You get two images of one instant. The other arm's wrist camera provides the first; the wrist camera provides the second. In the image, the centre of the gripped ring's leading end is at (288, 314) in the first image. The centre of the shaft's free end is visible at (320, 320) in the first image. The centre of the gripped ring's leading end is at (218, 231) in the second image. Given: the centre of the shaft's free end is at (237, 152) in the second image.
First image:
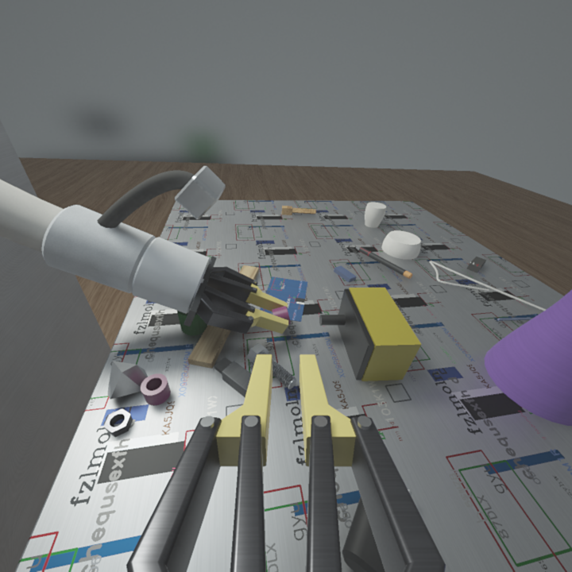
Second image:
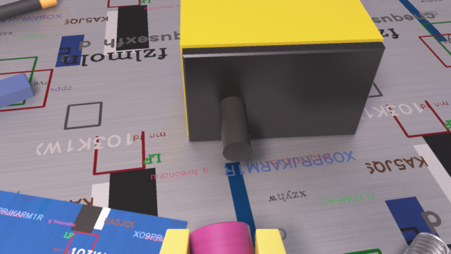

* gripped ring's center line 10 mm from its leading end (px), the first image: (279, 317)
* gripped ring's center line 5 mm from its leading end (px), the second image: (221, 246)
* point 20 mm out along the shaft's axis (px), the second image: (242, 193)
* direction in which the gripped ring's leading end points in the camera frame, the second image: [-0.17, -0.85, 0.49]
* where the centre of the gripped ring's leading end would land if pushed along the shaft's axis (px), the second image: (213, 153)
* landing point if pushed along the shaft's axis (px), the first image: (318, 314)
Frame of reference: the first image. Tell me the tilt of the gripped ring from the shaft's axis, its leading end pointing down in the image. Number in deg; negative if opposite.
-15
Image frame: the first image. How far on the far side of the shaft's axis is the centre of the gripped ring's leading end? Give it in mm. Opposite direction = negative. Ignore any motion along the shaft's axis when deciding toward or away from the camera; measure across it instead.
+7.2
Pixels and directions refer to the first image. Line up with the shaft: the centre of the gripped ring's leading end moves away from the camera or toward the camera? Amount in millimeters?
7.2 mm toward
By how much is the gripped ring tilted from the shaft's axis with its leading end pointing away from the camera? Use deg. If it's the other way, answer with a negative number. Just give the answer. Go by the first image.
-6
